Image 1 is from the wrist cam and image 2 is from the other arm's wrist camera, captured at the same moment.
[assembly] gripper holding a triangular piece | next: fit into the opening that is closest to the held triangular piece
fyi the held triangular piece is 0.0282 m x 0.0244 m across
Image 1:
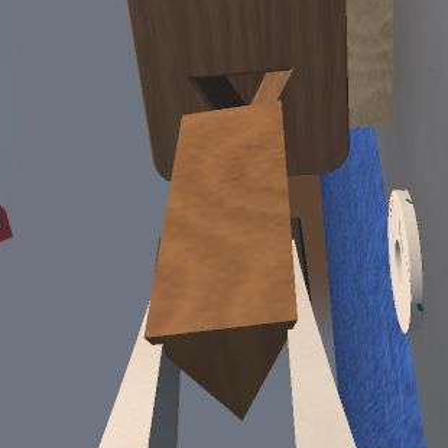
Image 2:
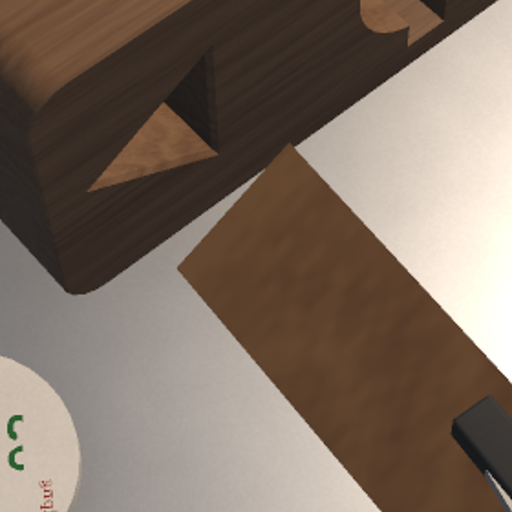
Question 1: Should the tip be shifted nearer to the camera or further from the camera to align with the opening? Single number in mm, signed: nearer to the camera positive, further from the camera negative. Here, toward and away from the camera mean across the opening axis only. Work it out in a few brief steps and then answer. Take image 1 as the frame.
Image 1: tip at [236, 133], opening at [242, 101]
Image 2: tip at [254, 213], opening at [173, 131]
Let g be the gap along the axis, d the offset away from image 1's camera, and s the offset to the right in image 1
s ≈ -1.3 mm
In image 1 it looks 9.0 mm out along the axis: 0.37 g + 0.93 d + 0.01 s = 9.0
In image 2 it looks 19.1 mm out along the axis: 0.88 g - 0.23 d + 0.41 s = 19.1
Solving: g = 22.5 mm, d = 0.7 mm
Answer: 0.7

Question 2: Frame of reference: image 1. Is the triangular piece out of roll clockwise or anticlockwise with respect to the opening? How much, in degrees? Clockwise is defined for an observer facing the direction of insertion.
4° anticlockwise

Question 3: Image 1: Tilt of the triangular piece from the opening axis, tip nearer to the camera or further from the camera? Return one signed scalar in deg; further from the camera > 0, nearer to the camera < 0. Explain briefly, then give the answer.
Tip at [236, 133]
50 mm back along its center line: [232, 232]
If it were straight, that would be at [230, 222]
The difference has a component of 10.6 px further from the camera
At about 3.72 px/mm, that's 10.6 / 3.72 = 2.8 mm
Its tail end leans asin(2.8 / 50) = 3° that way, so its tip points nearer to the camera
Answer: -3

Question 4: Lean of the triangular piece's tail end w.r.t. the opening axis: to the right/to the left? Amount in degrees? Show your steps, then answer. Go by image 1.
Tip at [236, 133]
50 mm back along its center line: [232, 232]
If it were straight, that would be at [230, 222]
The difference has a component of 2.7 px to the right
At about 4.33 px/mm, that's 2.7 / 4.33 = 0.6 mm
Its tail end leans asin(0.6 / 50) = 1° that way, so its tip points to the left
Answer: 1° right
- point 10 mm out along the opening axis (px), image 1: [241, 114]
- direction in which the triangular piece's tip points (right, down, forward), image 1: [0.02, -0.55, 0.83]
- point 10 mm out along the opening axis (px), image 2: [210, 168]
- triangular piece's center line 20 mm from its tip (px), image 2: [329, 296]
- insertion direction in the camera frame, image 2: [-0.65, -0.66, 0.37]
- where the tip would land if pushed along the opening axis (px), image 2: [170, 128]
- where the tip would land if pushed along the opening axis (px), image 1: [238, 104]
